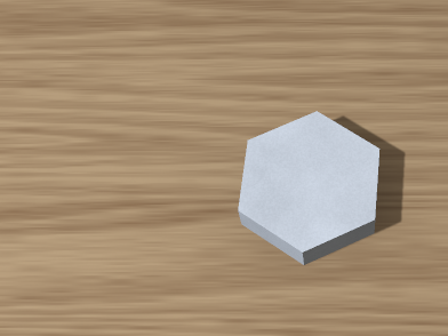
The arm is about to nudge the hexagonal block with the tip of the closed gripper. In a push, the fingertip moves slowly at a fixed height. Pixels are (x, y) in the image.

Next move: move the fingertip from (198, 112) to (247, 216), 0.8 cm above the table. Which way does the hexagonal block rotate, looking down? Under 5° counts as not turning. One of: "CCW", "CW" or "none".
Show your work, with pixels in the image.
In the image, it goes mostly down.
The center of mass is at (310, 186).
The push's line passes left of the center of mass.
Pushing down, left of the center of mass, turns it counterclockwise.
Answer: CCW
